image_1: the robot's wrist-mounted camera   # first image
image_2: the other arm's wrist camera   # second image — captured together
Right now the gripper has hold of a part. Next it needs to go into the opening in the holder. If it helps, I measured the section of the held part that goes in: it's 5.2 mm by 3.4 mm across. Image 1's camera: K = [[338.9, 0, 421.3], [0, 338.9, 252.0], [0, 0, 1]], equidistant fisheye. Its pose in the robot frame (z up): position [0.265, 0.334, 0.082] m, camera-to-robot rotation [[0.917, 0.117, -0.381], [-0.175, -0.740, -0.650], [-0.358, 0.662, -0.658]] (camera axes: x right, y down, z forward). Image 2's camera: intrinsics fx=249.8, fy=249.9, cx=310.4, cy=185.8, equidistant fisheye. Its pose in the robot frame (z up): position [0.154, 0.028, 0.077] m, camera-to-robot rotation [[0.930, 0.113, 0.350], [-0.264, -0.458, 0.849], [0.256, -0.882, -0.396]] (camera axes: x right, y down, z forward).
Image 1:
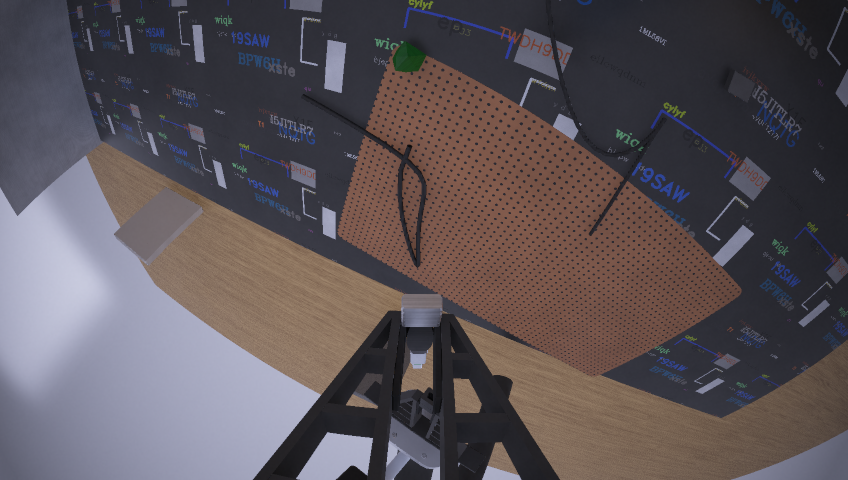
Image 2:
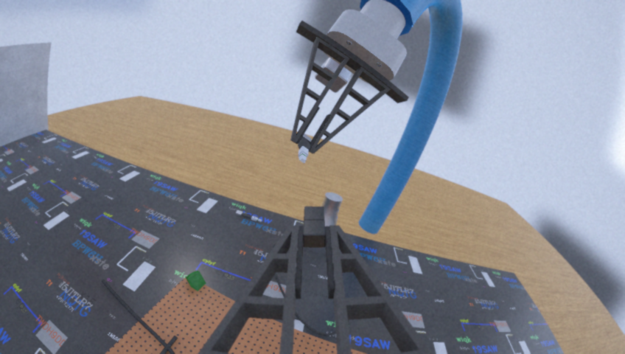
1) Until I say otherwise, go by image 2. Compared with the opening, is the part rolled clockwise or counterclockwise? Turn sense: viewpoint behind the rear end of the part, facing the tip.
counterclockwise
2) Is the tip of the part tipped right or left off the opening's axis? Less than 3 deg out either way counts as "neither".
neither
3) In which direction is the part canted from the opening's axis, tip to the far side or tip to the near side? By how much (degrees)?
0 deg
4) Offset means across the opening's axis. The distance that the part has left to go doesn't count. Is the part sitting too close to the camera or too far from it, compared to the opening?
Too close
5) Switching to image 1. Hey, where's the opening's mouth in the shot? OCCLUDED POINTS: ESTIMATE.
(431, 396)
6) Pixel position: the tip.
(417, 366)
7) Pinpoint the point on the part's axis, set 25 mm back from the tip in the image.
(418, 345)
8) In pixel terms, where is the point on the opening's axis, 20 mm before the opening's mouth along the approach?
(433, 388)
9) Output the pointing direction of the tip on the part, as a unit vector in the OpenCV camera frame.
[-0.04, 0.63, 0.77]
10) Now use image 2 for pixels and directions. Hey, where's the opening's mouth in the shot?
(314, 213)
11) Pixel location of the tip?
(302, 160)
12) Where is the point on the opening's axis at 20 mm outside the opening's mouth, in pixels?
(313, 194)
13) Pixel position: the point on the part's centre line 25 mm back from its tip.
(303, 149)
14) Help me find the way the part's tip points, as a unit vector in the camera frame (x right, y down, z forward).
[0.00, 0.48, -0.88]
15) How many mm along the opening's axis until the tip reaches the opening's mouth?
59 mm
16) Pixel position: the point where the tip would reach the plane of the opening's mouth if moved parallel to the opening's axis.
(299, 203)
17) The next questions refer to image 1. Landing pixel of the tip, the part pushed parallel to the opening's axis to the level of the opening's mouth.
(414, 397)
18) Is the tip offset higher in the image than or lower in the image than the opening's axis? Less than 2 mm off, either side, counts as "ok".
ok
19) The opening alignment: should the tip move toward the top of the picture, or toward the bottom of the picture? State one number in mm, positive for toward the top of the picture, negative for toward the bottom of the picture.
1
